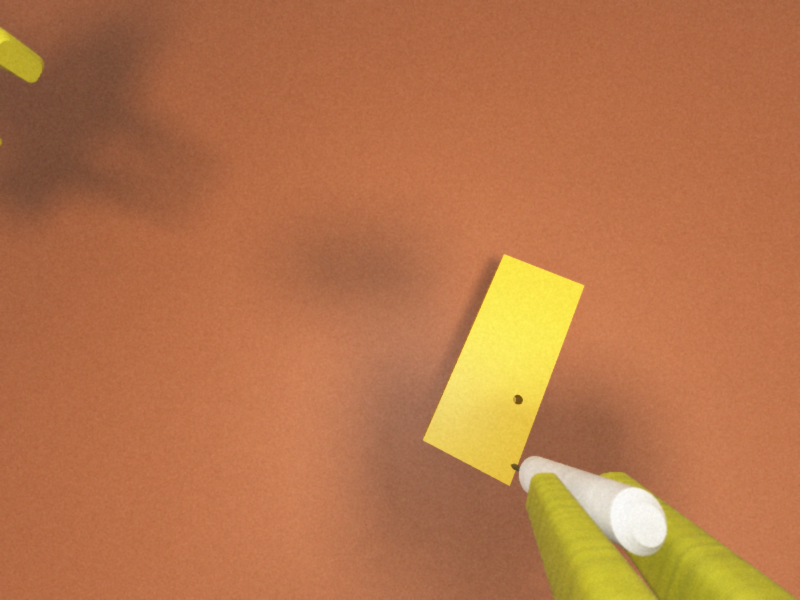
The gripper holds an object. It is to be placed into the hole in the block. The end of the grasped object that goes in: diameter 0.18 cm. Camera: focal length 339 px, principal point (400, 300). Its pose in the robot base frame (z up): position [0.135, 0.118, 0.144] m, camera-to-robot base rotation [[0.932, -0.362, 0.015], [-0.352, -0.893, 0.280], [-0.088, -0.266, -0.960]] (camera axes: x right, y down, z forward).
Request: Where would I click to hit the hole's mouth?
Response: (517, 399)
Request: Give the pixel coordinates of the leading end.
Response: (510, 465)
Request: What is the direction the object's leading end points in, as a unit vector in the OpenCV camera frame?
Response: [-0.11, 0.28, 0.95]
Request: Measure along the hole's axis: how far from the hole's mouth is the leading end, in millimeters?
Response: Can't tell exactly when looking along the axis: about 11 to 25 mm. A look from the side would help.
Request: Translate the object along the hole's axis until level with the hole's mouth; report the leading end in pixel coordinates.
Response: (502, 457)
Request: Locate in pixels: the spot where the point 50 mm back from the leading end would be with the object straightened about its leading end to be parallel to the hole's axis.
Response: (572, 520)
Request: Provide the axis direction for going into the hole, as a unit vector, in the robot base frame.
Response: [0.00, 0.00, -1.00]
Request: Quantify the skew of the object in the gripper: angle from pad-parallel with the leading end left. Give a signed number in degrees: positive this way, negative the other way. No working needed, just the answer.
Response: 0
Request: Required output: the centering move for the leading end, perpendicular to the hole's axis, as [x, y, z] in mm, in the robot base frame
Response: [13.8, 16.4, 0.0]
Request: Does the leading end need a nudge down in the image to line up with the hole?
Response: No
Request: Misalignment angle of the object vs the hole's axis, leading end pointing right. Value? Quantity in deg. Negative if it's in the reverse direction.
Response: -11
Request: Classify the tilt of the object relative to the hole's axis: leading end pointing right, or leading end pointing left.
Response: Left
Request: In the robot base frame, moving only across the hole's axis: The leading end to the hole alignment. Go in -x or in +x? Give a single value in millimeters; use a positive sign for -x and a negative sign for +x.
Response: -13.8
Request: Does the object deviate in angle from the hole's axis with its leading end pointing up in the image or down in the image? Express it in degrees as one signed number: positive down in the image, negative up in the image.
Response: 1
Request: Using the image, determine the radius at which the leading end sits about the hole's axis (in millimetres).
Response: 21.4 mm
